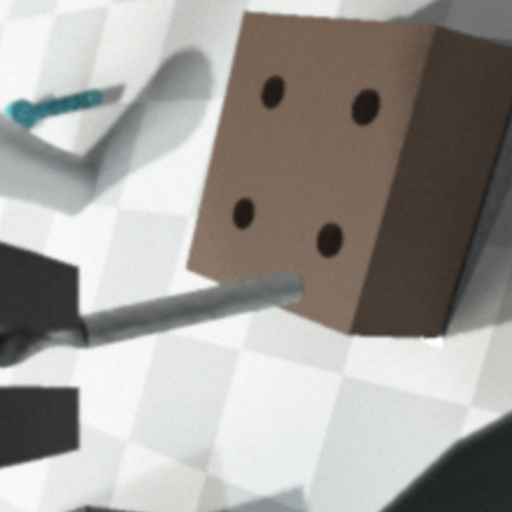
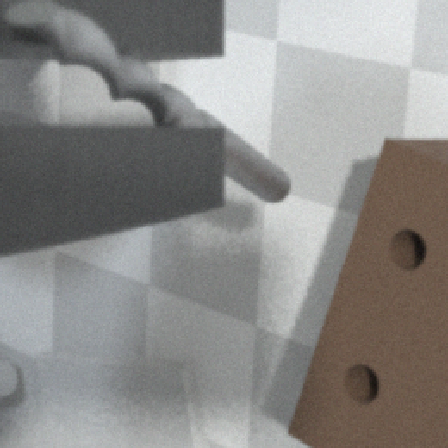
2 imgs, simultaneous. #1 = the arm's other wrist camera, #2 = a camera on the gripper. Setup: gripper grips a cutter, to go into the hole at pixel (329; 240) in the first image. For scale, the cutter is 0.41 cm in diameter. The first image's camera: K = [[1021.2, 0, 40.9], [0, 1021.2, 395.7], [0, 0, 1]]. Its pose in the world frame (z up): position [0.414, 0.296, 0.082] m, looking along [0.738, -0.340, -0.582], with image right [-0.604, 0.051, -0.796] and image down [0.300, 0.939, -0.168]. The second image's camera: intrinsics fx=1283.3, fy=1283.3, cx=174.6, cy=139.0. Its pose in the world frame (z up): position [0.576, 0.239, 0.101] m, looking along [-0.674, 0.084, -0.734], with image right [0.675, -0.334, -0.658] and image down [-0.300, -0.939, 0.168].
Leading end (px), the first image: [296, 284]
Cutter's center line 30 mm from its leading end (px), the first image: [67, 336]
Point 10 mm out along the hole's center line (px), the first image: [277, 234]
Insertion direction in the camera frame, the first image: [0.84, -0.01, 0.54]
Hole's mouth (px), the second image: [407, 249]
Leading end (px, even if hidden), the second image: [274, 186]
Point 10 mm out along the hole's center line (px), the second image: [366, 255]
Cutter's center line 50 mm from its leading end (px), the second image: [106, 65]
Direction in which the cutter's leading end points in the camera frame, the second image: [0.34, 0.22, 0.91]
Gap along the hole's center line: 15.6 mm
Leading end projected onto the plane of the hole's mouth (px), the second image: [344, 183]
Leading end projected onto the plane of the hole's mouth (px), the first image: [381, 291]
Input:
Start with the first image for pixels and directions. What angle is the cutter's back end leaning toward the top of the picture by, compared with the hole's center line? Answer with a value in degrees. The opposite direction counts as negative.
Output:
-16
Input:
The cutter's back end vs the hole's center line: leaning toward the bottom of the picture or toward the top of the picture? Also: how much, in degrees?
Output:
Down, 16 deg
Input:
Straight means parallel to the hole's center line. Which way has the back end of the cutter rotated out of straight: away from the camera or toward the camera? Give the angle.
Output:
Away from the camera, 15°
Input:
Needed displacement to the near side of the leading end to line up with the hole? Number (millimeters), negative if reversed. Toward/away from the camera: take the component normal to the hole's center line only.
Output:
-10.0
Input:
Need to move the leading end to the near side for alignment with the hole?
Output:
No
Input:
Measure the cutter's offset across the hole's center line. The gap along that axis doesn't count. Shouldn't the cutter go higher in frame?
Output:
Yes
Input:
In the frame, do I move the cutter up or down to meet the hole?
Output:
up
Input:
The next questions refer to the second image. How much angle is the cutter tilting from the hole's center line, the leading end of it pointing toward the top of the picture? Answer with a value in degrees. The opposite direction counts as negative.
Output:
-11
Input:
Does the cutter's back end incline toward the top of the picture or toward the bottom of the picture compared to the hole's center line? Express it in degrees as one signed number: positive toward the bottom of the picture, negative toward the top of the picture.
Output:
-11
